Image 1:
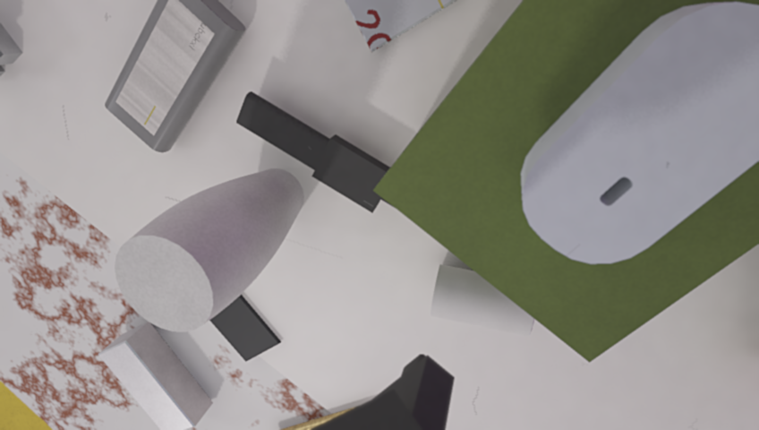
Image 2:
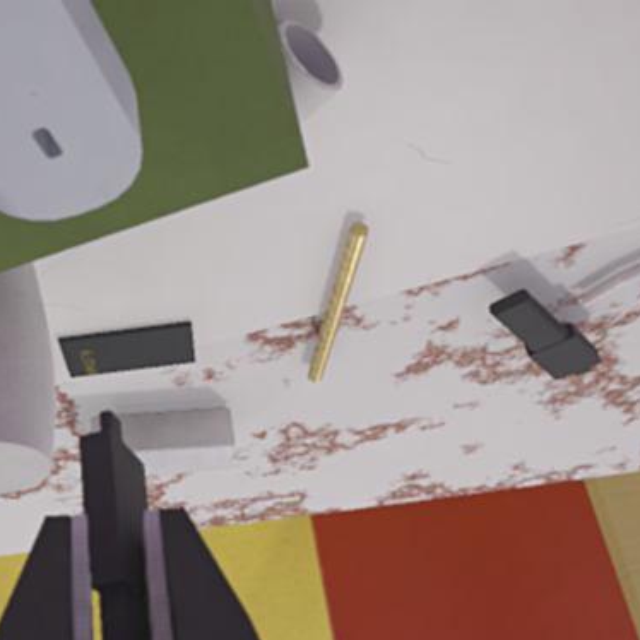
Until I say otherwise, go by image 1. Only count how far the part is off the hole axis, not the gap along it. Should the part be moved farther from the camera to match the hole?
No

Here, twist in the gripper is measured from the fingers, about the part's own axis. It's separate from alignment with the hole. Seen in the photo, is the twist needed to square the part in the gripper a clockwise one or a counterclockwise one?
It's a clockwise twist.

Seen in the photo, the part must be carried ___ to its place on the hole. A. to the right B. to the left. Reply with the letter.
A

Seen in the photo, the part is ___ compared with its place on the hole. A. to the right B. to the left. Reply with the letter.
B

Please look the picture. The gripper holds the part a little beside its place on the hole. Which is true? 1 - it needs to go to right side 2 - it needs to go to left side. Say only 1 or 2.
1
